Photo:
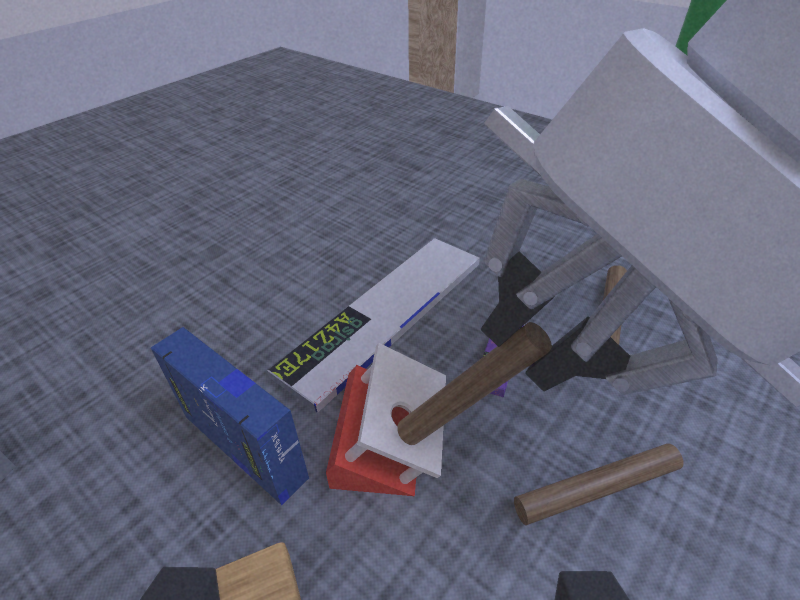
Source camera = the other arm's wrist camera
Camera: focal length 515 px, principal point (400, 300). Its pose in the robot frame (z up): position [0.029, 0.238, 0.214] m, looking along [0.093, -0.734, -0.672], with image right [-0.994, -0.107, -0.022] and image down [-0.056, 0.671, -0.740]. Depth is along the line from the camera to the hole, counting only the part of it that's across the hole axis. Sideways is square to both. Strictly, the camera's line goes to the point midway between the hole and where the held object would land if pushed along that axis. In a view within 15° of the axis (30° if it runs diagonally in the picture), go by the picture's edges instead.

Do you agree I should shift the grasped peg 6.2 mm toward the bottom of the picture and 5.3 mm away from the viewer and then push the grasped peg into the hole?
Not yet. That move goes the wrong way. Swing the grasped peg's tail end 2° toward the top of the picture, pivoting on its leading end. Shift the grasped peg 6.2 mm toward the top of the picture and 5.3 mm away from the viewer. Then push it straight in.
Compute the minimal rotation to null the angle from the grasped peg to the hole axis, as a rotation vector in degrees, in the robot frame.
[1, 2, 1]
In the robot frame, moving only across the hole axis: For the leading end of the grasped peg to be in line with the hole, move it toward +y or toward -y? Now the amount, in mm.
7.9 mm -y
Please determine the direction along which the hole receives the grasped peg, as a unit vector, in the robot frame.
[0.54, 0.00, -0.84]
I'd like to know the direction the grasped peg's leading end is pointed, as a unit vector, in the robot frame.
[0.57, -0.02, -0.82]
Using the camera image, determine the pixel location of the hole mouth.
(404, 416)
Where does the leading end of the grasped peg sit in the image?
(409, 431)
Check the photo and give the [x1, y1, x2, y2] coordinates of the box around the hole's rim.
[392, 403, 416, 429]
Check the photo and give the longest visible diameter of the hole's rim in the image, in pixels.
28
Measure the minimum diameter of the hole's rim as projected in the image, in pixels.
20
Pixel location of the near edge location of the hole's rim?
(396, 423)
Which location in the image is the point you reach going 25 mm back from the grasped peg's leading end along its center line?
(443, 406)
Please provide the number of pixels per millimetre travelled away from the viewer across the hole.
1.7
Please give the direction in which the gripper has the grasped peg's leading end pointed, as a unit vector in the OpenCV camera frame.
[-0.54, 0.56, 0.62]
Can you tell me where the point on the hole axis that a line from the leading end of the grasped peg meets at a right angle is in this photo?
(406, 414)
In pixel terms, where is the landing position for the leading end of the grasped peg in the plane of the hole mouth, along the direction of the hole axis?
(406, 433)
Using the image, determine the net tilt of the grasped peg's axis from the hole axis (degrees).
2
